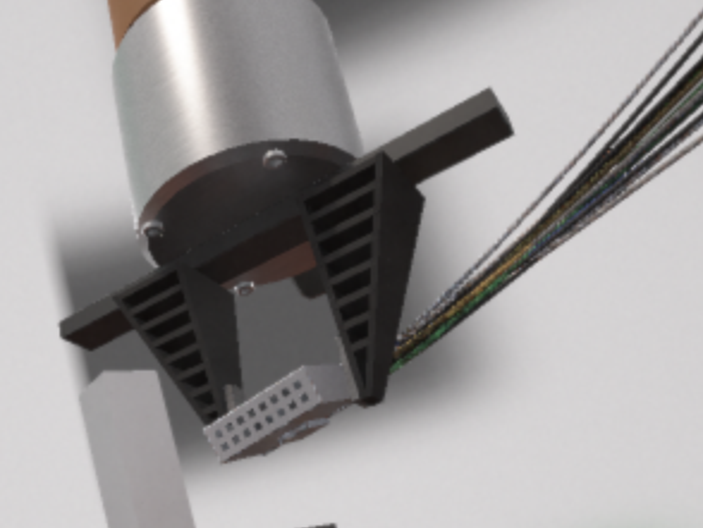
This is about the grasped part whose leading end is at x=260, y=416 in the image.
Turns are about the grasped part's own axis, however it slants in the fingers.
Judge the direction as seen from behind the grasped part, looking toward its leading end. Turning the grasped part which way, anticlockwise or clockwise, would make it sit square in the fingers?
anticlockwise

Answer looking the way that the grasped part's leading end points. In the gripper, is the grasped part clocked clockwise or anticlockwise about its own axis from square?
clockwise

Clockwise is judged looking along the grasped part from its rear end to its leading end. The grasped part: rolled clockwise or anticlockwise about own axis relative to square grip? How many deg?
9° clockwise
